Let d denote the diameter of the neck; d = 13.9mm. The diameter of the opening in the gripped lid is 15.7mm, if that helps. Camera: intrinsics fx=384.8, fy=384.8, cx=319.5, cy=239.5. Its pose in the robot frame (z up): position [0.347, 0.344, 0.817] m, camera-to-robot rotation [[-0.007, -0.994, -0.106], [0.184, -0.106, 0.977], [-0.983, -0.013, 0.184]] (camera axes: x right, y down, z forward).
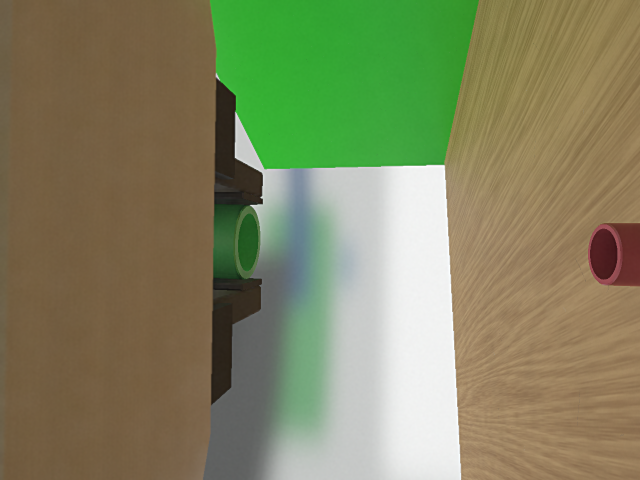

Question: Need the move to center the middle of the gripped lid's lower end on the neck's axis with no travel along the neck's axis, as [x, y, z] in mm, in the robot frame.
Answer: [-1.1, -3.3, 0.0]

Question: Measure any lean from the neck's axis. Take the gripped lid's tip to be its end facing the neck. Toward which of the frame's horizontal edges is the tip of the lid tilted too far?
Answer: Toward the bottom edge

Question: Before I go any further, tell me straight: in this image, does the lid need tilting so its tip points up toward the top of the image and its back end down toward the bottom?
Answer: Yes

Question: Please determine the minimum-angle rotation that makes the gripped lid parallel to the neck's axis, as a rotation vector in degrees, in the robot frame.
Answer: [-1, -2, 0]

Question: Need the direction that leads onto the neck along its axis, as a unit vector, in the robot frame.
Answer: [0.00, 0.00, -1.00]

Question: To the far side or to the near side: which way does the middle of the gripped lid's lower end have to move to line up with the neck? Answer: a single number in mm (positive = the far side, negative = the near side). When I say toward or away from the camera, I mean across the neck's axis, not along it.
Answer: -3.2

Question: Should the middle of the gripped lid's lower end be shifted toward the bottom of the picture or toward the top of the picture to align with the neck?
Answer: down

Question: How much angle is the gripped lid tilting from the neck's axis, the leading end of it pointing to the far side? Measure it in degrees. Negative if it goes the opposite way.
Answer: 1

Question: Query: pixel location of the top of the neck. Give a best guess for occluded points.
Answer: [602, 254]

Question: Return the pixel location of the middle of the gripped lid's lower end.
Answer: [248, 242]

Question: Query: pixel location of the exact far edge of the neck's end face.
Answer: [587, 253]

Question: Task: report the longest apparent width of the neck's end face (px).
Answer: 62 px

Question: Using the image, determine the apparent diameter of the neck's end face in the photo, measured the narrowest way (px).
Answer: 34 px

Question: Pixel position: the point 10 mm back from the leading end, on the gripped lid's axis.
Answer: [214, 240]

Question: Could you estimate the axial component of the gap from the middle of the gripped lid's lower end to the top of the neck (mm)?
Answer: 84.6 mm

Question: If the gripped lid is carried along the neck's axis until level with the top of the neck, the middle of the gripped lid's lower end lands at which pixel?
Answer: [595, 247]

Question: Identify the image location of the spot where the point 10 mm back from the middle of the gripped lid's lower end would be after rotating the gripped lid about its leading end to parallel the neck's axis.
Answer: [214, 241]

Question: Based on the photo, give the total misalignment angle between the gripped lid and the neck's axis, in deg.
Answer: 2°
